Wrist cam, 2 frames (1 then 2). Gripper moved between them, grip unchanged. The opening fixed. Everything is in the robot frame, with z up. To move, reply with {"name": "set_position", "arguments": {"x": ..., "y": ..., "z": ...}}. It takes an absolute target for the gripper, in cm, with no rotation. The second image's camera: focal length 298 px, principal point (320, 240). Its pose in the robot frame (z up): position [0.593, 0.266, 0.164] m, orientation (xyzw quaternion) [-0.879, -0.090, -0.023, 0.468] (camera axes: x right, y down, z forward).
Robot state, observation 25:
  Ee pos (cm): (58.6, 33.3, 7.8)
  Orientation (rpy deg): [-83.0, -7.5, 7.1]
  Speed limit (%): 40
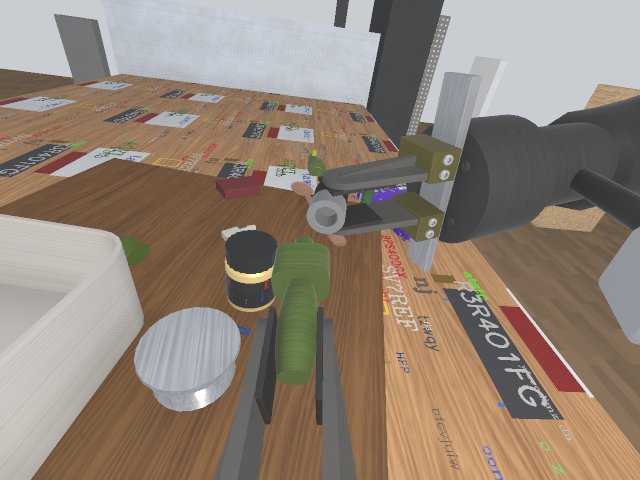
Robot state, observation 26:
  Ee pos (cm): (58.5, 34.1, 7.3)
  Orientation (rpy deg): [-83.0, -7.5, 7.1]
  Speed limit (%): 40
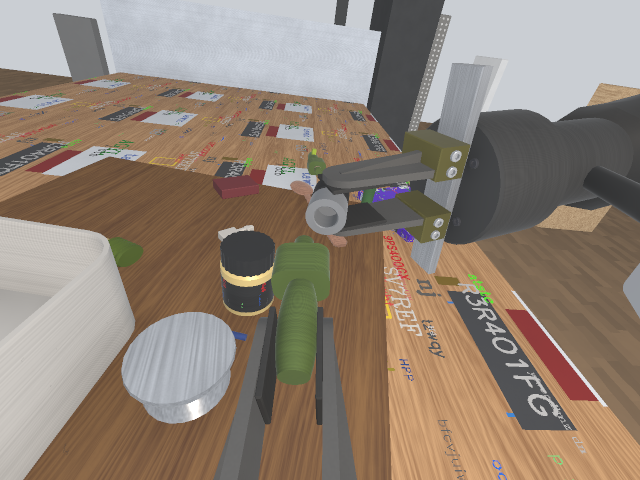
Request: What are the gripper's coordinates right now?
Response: (58.5, 34.1, 7.3)
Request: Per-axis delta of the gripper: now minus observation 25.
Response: (-0.1, 0.8, -0.5)
